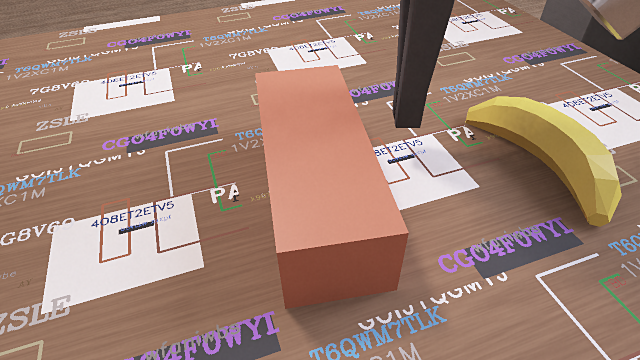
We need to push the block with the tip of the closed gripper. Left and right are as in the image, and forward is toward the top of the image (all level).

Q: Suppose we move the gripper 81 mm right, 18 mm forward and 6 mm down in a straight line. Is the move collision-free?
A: No
